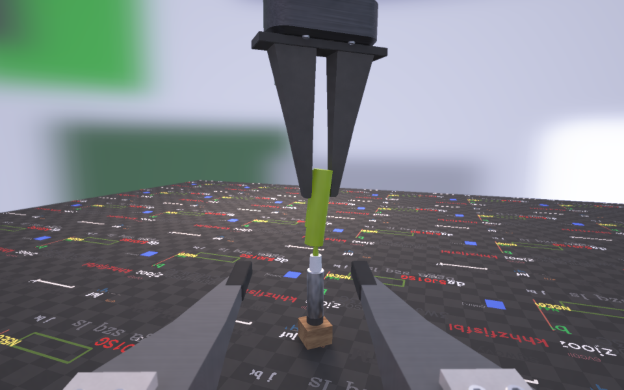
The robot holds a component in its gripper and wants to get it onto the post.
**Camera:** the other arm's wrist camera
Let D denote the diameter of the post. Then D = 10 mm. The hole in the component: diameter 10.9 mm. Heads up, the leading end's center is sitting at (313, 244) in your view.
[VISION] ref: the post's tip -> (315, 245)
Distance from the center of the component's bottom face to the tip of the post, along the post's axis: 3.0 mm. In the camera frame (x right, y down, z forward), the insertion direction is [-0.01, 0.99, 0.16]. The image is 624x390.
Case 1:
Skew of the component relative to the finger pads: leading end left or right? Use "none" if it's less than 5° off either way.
Left

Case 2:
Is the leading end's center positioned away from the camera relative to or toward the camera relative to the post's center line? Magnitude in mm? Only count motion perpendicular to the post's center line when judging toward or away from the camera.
Unclear from this view: probably between 12.0 mm toward and 0.0 mm. I'd look again from closer, or from another side.

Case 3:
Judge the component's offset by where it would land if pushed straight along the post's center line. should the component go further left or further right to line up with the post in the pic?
further right

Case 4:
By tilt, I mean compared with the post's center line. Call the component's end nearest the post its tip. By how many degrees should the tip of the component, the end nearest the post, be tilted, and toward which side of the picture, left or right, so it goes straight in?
7° to the right

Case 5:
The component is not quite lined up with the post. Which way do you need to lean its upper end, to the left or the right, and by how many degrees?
To the left, 7°

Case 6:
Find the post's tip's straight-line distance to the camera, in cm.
27.0 cm

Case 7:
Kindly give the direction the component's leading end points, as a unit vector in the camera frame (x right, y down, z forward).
[-0.12, 0.99, 0.12]

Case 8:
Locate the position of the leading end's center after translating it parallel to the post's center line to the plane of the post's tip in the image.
(313, 248)
